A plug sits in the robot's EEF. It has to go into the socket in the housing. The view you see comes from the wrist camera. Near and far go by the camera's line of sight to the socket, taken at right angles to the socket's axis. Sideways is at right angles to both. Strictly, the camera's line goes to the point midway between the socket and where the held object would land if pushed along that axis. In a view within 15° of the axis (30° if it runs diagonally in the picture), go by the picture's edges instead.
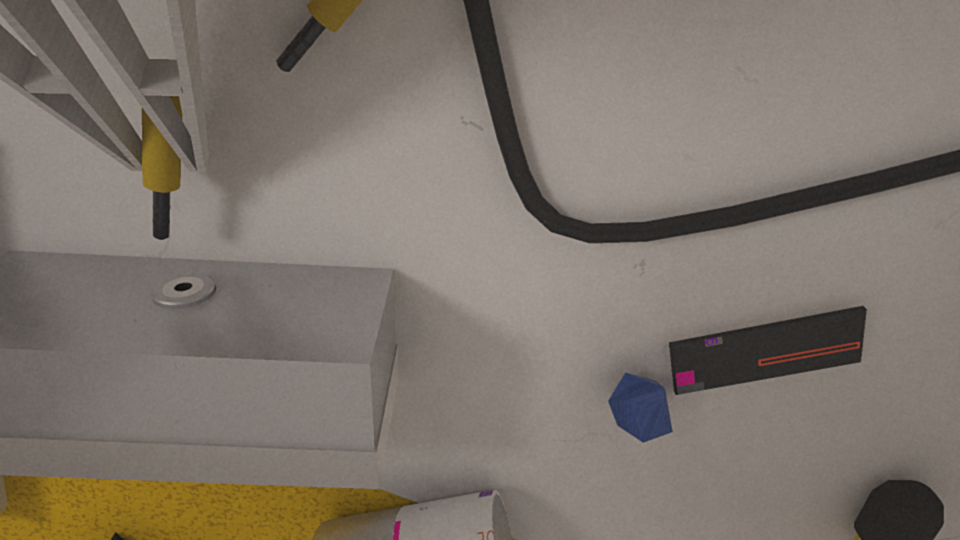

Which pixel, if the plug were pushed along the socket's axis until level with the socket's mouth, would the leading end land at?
x=171, y=277
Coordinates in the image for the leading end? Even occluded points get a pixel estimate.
x=161, y=237
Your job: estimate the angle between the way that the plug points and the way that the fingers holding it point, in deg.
34.0
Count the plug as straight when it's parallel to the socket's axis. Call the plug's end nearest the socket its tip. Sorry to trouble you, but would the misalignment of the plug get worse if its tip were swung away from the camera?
Yes
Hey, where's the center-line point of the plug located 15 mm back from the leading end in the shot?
x=161, y=180
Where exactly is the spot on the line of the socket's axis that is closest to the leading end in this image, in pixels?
x=173, y=246
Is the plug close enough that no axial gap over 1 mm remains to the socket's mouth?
no
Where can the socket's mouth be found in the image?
x=183, y=287
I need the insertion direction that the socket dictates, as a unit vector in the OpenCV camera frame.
[-0.05, 0.86, 0.51]
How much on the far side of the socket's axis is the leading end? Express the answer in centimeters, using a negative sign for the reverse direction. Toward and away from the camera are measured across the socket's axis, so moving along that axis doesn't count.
0.58
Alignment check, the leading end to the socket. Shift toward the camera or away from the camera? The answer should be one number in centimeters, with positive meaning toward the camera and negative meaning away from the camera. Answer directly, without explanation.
0.58
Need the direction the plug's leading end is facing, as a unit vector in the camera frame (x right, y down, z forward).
[-0.28, 0.81, 0.51]
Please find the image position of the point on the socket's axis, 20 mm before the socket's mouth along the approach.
x=164, y=210
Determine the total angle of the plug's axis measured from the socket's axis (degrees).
13.3
